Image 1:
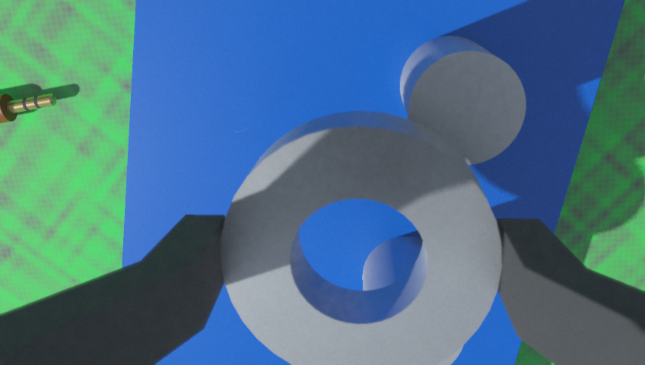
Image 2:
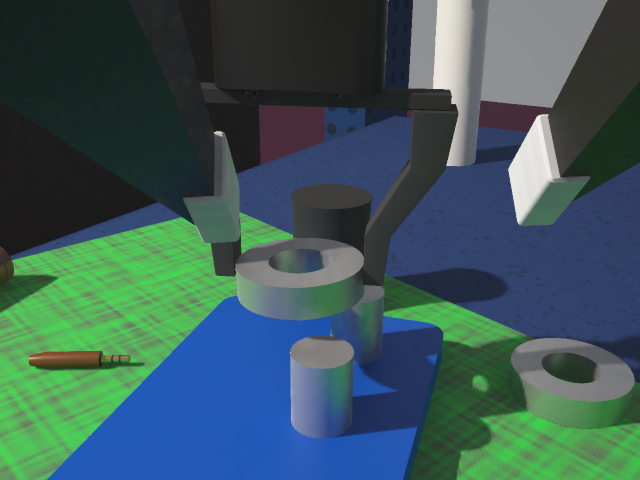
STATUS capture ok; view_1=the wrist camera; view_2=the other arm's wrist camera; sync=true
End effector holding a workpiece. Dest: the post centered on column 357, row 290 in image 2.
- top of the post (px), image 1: (466, 109)
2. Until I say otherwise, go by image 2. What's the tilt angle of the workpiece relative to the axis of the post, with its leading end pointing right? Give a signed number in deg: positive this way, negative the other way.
2
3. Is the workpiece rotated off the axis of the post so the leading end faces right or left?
right
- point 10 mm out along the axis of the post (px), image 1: (474, 120)
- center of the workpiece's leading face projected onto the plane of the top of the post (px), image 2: (301, 312)
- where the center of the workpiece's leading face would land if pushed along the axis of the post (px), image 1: (360, 217)
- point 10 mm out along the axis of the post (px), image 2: (358, 270)
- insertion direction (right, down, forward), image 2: [-0.01, 0.93, 0.37]
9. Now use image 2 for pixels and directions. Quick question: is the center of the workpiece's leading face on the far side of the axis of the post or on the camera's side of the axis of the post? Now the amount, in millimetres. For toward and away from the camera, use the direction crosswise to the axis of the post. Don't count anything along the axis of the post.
camera's side, 21.6 mm
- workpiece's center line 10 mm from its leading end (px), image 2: (300, 268)
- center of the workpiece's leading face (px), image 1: (360, 235)
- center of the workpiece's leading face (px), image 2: (301, 291)
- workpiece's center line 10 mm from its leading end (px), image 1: (358, 255)
